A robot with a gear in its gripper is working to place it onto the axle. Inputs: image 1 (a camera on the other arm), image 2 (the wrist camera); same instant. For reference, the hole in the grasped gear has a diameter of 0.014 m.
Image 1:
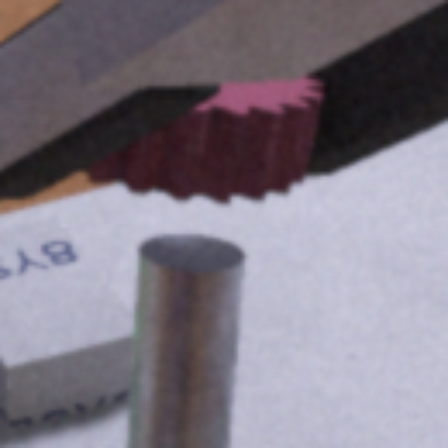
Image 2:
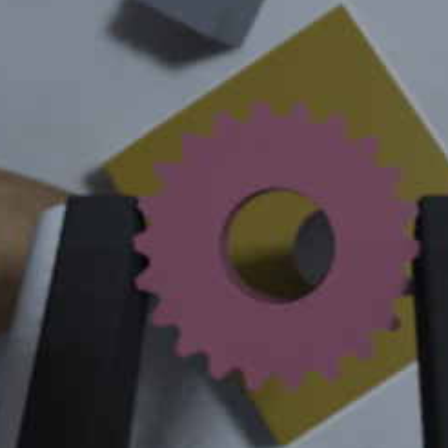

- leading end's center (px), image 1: (156,146)
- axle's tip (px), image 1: (192,252)
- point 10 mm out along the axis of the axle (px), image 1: (197,173)
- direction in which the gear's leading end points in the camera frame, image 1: [-0.15, 0.93, 0.34]
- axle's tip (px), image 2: (337,248)
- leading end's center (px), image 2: (281,244)
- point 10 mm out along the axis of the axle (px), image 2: (332,245)
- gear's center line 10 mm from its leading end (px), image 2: (277,245)
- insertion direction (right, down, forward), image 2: [0.08, 0.09, 0.99]
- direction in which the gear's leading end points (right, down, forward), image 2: [0.00, 0.01, 1.00]
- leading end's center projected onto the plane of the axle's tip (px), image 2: (293,249)
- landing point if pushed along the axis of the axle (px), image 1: (149,260)
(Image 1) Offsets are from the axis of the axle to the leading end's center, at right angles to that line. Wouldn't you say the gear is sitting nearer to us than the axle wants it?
Yes
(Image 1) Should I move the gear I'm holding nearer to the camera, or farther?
I should move it farther.
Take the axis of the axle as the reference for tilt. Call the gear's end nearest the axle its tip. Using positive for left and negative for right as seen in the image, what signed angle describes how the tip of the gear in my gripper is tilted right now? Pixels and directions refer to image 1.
6.4°
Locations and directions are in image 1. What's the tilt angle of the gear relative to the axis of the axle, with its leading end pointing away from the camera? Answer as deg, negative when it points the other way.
0.6
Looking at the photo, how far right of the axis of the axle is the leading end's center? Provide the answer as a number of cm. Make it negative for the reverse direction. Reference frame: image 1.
-0.50
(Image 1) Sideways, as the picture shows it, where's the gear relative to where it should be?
Too far left
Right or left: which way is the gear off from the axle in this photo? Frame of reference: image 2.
It's off to the left.
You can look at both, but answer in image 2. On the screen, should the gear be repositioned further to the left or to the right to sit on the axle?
It should be repositioned further to the right.
